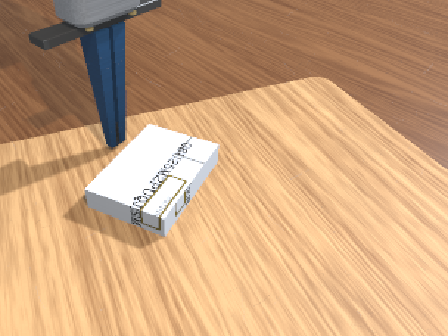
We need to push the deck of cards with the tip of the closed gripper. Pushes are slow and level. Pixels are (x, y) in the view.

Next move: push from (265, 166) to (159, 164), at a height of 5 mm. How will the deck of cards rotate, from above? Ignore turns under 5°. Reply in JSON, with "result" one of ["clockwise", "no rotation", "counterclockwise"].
{"result": "counterclockwise"}
